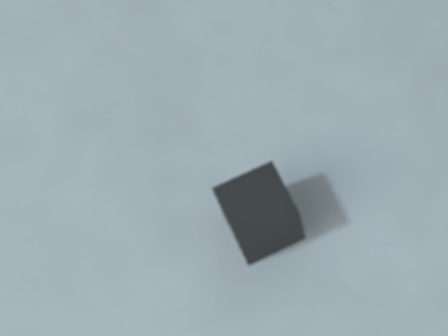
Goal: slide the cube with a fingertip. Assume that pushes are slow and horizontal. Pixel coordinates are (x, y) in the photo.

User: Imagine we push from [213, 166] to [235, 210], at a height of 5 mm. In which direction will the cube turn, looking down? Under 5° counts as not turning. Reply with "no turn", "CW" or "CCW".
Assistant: CCW

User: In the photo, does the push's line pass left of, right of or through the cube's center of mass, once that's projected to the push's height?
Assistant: Left of it

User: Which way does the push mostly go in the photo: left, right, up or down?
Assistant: down
